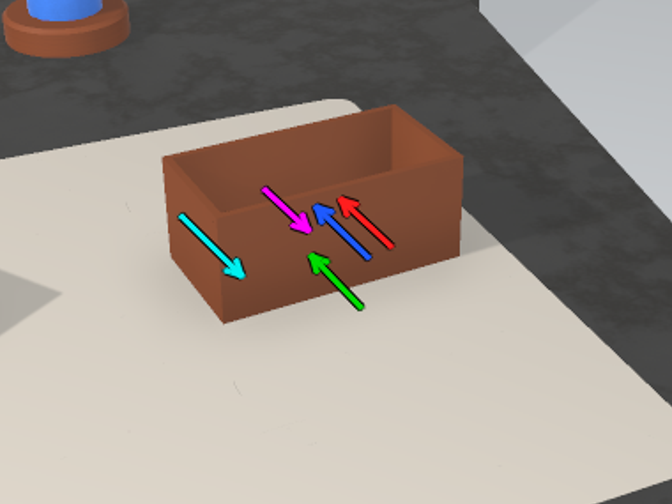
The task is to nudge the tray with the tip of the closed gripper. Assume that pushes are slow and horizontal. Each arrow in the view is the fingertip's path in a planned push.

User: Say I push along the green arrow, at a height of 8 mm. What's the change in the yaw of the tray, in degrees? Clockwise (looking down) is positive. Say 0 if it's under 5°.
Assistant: 14
